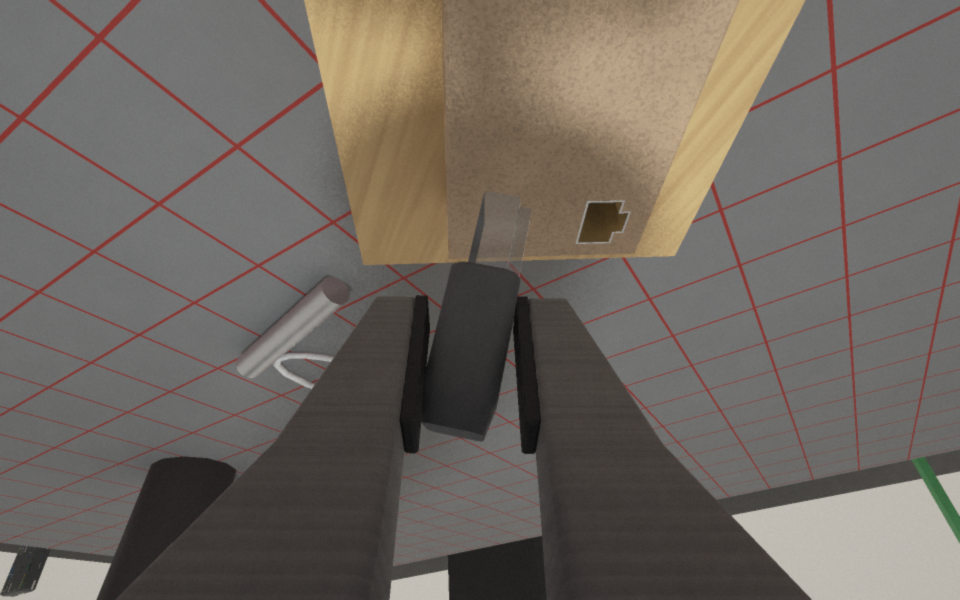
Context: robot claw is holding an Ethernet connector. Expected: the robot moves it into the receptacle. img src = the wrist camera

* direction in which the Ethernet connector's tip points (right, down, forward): [0.20, -0.92, 0.34]
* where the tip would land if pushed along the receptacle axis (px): (497, 176)
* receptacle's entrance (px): (599, 223)
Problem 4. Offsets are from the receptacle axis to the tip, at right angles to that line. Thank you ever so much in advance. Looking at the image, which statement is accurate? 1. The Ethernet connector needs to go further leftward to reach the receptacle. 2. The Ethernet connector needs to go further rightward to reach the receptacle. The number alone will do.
2
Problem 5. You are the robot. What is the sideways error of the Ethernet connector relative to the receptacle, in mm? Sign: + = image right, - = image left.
-18 mm
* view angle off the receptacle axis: 48°
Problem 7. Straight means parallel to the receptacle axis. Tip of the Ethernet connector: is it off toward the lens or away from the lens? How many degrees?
Toward the lens, 12°
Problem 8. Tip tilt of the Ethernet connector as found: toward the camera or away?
As found, the tip is tilted 12° toward the camera.
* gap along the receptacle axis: 9 mm
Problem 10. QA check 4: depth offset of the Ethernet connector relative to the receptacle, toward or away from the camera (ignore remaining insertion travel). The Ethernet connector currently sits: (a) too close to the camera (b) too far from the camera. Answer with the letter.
a
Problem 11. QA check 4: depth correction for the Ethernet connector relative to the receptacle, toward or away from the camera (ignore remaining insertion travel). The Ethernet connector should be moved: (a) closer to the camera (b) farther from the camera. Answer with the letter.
b
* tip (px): (502, 209)
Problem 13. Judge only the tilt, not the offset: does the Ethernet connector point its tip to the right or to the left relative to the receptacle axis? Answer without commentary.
right
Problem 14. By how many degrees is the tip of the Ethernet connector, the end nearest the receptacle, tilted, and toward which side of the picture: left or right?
19° to the right
